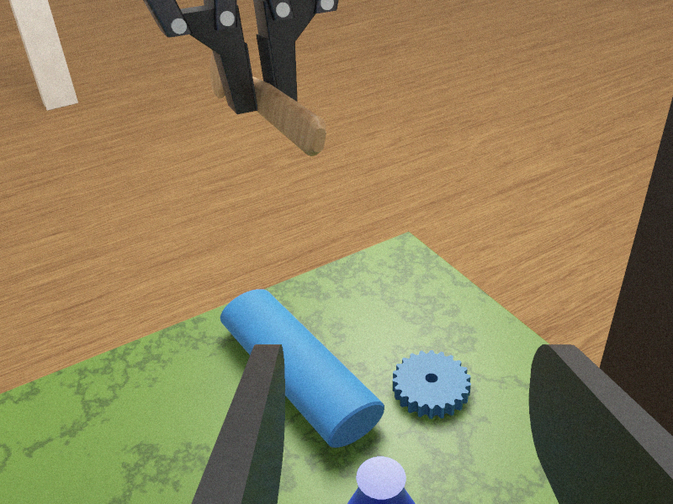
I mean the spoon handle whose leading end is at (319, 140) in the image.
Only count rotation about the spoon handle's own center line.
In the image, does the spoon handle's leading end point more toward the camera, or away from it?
Toward
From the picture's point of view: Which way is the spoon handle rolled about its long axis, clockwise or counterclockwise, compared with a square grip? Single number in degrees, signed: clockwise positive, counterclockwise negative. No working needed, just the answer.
18
